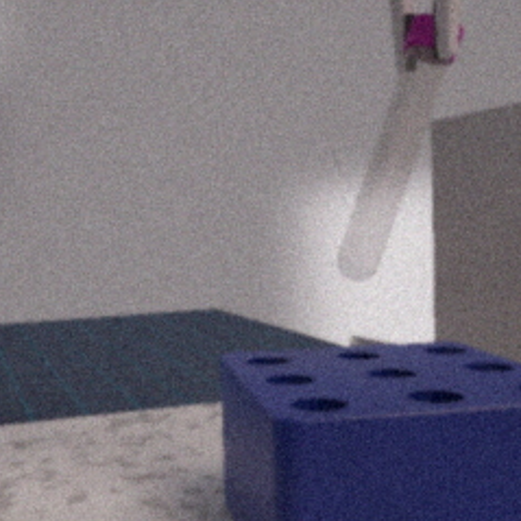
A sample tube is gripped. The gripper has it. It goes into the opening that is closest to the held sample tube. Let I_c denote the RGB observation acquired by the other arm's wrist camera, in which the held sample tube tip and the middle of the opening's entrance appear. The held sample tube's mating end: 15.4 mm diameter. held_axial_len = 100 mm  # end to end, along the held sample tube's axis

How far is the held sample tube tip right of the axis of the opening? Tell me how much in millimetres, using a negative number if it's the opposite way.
-2
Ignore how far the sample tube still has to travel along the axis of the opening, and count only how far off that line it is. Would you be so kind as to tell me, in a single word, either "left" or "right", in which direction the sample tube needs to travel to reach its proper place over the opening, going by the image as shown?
right
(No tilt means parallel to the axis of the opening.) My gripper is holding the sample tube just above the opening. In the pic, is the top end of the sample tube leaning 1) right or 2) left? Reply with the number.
1
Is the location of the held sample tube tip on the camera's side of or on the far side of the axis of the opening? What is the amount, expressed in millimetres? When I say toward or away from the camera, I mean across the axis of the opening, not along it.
Unclear from this view: probably between 20 mm to the camera's side and 0 mm. A closer look or another angle would help.
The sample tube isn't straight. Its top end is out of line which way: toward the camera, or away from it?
away
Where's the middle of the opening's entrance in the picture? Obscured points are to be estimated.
[358, 355]
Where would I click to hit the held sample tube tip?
[351, 280]
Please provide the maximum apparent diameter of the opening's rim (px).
43
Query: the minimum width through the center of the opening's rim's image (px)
8
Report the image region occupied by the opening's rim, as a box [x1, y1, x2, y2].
[336, 352, 379, 359]
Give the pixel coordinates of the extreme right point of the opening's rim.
[379, 355]
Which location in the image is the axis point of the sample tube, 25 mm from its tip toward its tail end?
[373, 216]
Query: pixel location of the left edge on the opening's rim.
[336, 355]
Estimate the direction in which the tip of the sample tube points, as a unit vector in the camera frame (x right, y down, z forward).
[-0.32, 0.95, -0.01]
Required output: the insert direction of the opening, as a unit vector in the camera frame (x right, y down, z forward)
[0.03, 1.00, 0.06]
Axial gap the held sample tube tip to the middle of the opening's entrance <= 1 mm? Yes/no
no
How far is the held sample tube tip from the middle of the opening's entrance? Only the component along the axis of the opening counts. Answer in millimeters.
29 mm
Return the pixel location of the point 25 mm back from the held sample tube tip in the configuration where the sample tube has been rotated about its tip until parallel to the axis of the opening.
[350, 212]
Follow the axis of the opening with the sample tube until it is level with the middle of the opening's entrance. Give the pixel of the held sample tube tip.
[353, 358]
